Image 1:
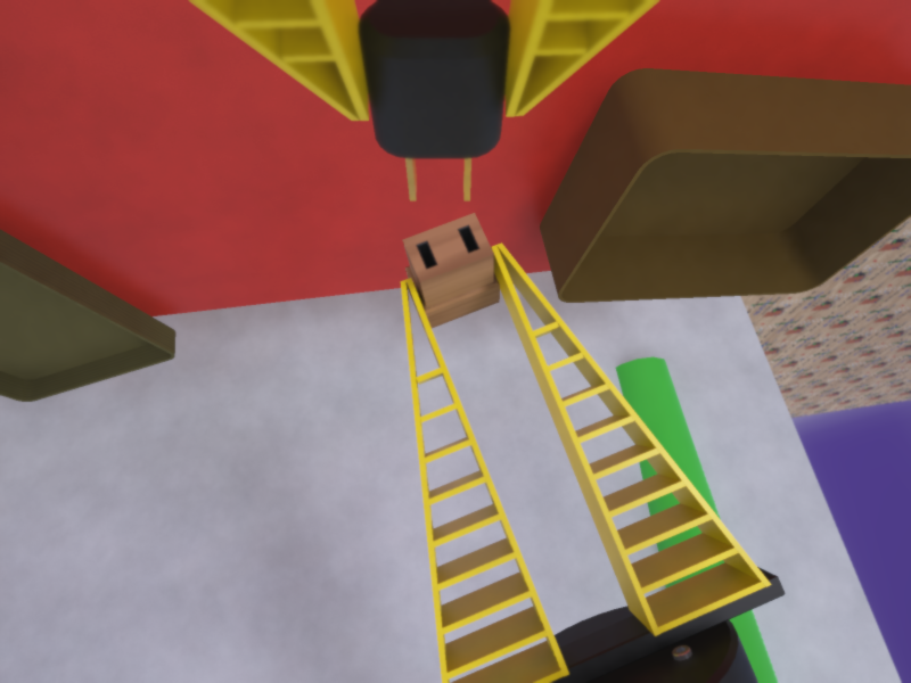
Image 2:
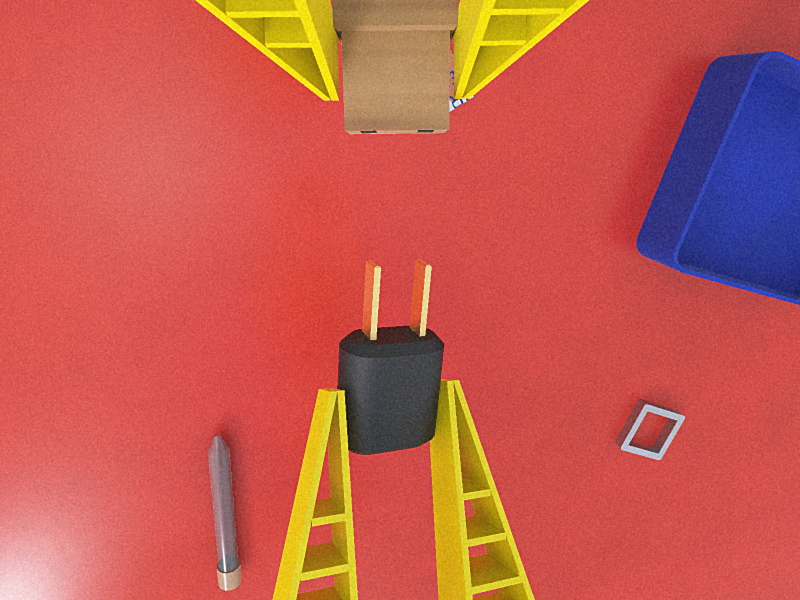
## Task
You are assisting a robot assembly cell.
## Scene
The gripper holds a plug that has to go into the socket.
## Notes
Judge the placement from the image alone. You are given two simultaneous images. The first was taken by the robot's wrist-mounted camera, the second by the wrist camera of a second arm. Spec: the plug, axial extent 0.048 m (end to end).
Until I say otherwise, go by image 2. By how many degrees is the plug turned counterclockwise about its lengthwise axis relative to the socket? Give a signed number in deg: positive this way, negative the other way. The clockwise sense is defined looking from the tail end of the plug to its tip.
-21.6

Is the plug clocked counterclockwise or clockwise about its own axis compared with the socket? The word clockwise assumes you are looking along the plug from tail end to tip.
clockwise

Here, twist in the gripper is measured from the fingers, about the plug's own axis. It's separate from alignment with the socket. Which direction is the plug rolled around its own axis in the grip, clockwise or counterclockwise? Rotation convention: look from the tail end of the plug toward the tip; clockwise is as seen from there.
clockwise

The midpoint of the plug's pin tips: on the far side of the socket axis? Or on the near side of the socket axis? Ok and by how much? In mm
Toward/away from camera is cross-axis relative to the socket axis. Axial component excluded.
0 mm

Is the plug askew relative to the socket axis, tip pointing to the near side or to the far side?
near side

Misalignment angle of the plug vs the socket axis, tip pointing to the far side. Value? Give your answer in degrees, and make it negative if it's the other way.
-4.3

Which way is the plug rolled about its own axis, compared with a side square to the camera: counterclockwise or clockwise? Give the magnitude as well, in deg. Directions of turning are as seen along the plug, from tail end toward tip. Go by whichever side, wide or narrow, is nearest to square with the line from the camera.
clockwise, 22.6 deg

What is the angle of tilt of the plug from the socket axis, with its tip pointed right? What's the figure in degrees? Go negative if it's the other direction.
+5.0

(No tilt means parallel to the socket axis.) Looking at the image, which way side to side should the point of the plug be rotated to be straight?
Left
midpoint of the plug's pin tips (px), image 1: (440, 191)
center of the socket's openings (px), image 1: (447, 246)
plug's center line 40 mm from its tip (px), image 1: (435, 52)
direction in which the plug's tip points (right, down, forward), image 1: [0.00, 0.42, 0.91]
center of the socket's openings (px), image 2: (397, 131)
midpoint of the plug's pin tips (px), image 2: (398, 262)
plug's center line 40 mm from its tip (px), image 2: (387, 413)
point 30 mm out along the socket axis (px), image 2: (398, 263)
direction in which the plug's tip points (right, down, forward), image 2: [0.08, -0.95, -0.29]
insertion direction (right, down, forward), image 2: [-0.01, -0.97, -0.22]
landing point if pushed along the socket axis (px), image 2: (397, 131)
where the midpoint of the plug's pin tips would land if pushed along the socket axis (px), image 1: (448, 247)

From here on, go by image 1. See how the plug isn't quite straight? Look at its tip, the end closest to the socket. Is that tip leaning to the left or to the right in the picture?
Left

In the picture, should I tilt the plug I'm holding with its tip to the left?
No
